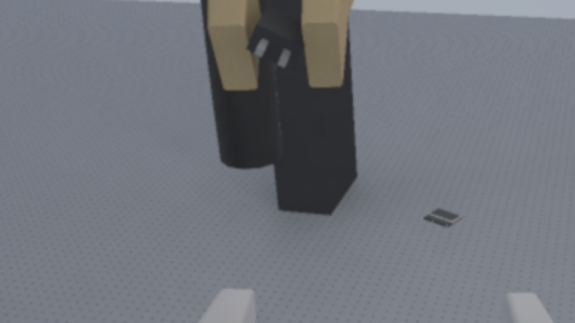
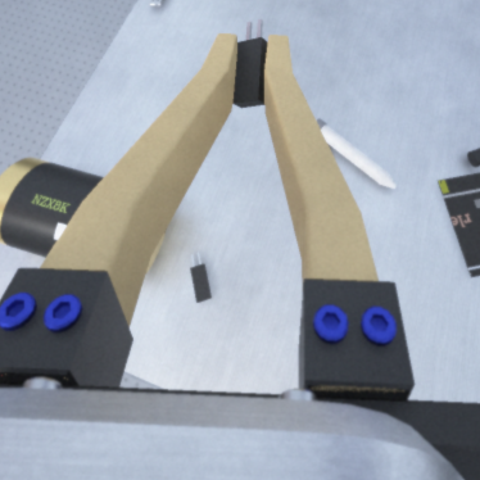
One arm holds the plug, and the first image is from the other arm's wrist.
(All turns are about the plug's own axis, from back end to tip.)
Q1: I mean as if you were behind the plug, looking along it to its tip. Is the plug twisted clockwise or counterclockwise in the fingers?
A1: Counterclockwise

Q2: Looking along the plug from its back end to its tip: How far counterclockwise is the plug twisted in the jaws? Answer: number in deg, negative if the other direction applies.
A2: 27.6
